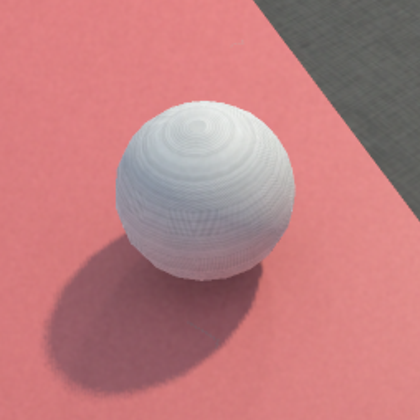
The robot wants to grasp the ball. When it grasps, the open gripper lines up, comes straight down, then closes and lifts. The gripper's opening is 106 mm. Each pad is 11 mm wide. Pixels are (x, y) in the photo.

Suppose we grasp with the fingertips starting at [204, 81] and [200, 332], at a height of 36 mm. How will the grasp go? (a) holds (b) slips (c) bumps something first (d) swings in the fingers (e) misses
a
